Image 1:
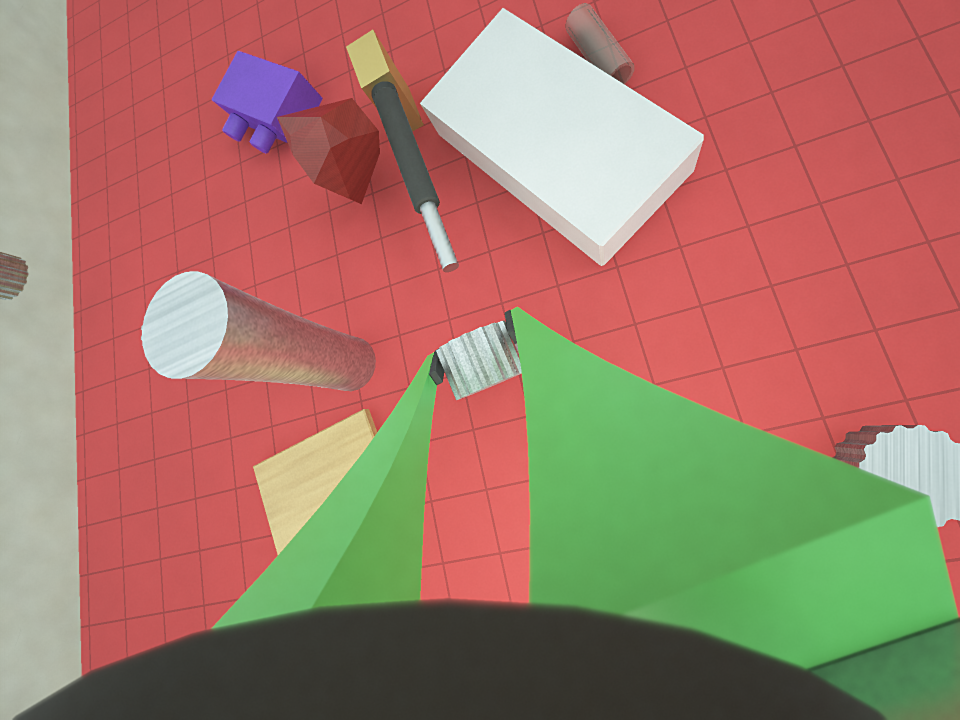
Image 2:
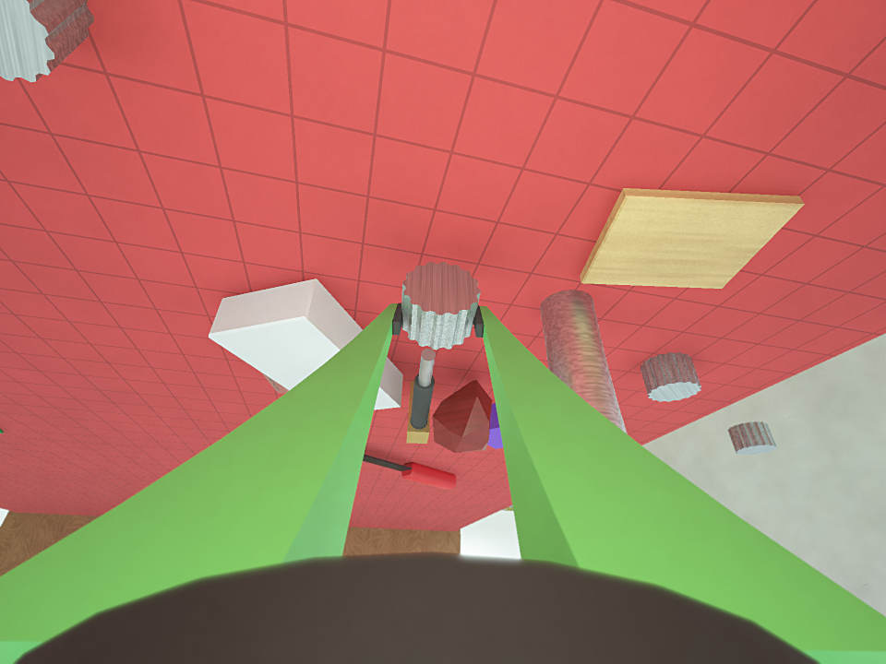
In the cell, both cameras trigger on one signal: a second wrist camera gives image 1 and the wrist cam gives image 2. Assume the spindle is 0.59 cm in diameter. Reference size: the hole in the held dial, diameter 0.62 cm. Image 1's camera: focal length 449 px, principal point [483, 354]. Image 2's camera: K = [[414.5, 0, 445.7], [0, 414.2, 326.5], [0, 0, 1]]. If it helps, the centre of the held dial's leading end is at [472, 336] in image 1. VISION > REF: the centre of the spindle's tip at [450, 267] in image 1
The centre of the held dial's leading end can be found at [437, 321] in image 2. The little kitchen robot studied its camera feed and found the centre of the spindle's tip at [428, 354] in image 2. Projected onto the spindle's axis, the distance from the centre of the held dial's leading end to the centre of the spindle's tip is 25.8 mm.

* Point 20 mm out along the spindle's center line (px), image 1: [470, 319]
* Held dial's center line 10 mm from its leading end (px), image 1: [484, 365]
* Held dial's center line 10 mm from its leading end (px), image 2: [439, 301]
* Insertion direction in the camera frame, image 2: [-0.10, 0.54, 0.84]
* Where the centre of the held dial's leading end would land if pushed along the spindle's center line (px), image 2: [431, 356]
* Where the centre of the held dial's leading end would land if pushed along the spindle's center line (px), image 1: [446, 268]
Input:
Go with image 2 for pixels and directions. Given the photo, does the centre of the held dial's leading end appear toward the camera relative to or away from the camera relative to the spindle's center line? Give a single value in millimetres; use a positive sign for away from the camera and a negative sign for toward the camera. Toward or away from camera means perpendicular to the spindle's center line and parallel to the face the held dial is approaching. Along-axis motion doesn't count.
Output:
-1
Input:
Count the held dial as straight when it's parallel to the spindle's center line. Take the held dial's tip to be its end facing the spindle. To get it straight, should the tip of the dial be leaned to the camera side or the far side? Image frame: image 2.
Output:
Lean it 9° to the far side.
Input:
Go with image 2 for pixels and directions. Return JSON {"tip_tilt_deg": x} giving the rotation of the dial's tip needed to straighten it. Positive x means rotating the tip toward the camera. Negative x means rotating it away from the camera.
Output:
{"tip_tilt_deg": -9}
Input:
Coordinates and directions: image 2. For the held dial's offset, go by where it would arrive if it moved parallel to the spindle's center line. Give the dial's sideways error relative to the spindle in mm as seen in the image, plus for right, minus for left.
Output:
+1 mm
